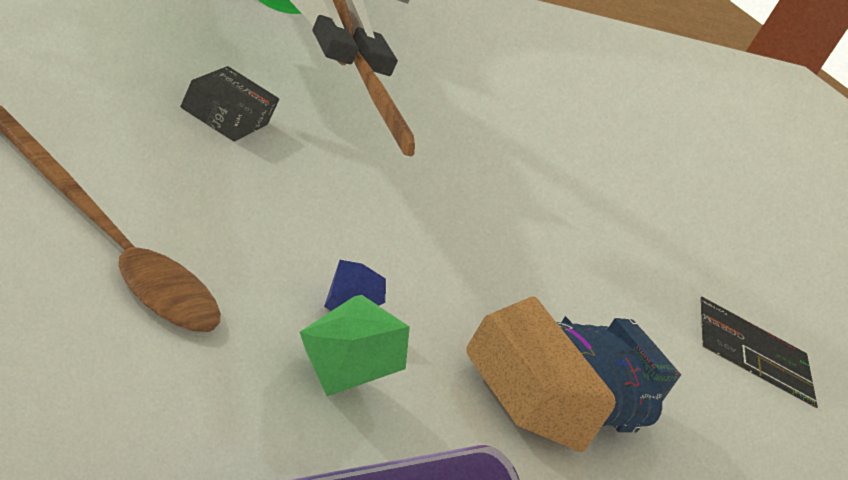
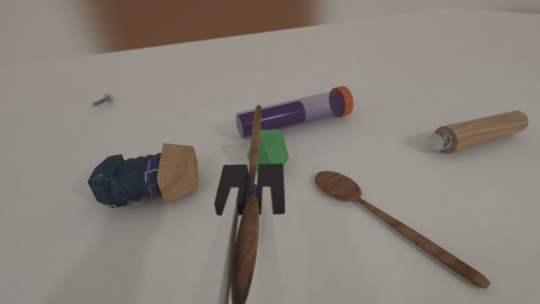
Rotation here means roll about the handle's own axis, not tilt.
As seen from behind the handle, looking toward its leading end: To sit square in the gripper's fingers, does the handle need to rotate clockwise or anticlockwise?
anticlockwise

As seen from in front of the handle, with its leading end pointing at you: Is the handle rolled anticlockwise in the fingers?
yes

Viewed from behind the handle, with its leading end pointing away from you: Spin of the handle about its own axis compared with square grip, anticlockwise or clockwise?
clockwise
